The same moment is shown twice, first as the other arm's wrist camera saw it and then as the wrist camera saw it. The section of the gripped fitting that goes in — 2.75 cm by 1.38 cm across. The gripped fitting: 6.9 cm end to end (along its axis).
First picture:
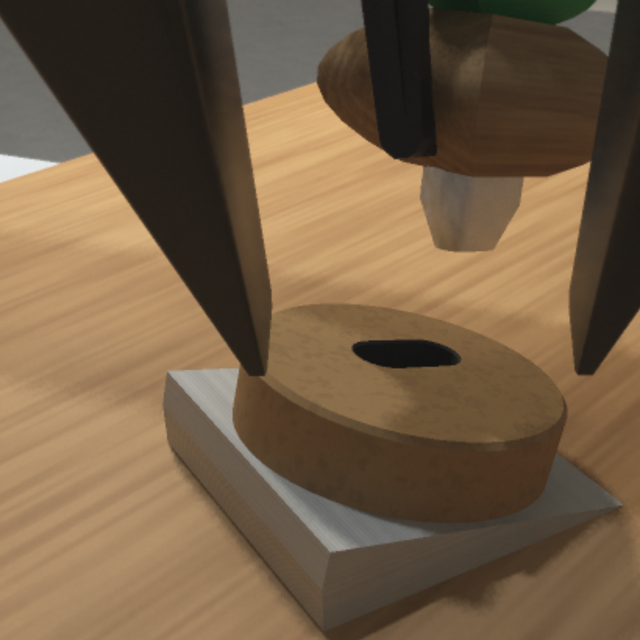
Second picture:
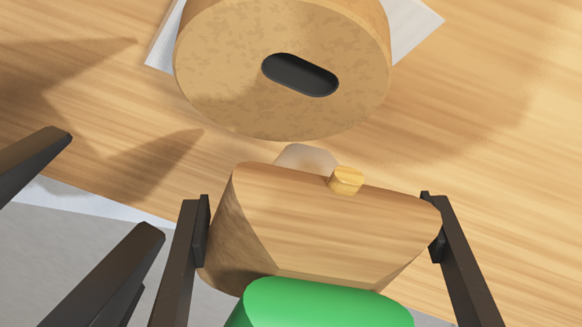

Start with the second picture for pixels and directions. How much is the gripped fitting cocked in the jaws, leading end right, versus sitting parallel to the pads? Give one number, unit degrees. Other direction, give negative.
1
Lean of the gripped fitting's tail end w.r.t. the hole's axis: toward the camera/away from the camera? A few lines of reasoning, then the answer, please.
If it were straight, the gripped fitting would be seen about 57° from end-on
It's seen about 49° from end-on
Its tail end leans 57 - 49 = 8° toward the camera, so its leading end points away from the camera
Answer: toward
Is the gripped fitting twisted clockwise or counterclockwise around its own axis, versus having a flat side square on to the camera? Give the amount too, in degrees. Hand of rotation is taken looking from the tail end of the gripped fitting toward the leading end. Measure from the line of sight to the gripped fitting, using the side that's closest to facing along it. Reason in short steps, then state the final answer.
Across its leading end, its midline runs from [283, 148] to [330, 159]
Square to the camera, that would run from [282, 155] to [332, 153]
So it's rolled about 22° clockwise
Answer: 22 degrees clockwise
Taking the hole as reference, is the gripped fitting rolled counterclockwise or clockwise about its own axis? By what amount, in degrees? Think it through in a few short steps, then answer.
Across its leading end, its midline runs from [283, 148] to [330, 159]
Matched to the hole, that would run from [286, 145] to [328, 162]
So it's rolled about 12° counterclockwise
Answer: 12 degrees counterclockwise
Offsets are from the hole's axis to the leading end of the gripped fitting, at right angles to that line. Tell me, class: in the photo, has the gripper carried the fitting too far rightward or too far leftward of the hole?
It has carried it too far rightward.
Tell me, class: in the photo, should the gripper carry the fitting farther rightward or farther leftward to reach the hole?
It should carry it farther leftward.
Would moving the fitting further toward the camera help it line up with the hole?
Yes
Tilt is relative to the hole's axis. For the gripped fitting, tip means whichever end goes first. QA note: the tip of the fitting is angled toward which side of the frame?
Left
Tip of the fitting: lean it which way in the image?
Right
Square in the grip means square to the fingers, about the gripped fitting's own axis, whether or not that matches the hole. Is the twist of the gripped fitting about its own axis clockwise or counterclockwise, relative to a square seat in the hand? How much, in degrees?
19 degrees clockwise
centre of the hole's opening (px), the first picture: [407, 353]
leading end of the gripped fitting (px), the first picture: [464, 247]
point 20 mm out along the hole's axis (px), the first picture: [426, 274]
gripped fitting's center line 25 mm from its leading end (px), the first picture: [479, 134]
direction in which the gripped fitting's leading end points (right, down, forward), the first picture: [-0.12, 0.93, 0.35]
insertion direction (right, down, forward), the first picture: [-0.23, 0.87, 0.45]
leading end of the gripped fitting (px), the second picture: [307, 154]
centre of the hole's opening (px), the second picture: [300, 76]
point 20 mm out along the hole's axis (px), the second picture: [298, 122]
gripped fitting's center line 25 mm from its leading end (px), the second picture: [310, 217]
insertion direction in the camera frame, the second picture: [0.05, -0.85, 0.53]
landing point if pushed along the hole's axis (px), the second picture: [310, 88]
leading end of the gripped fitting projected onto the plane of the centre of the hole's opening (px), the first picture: [436, 358]
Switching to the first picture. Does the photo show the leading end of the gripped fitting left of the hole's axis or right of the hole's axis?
right
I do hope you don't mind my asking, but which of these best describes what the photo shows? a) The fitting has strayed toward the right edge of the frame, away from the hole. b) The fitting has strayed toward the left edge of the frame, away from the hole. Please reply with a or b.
a
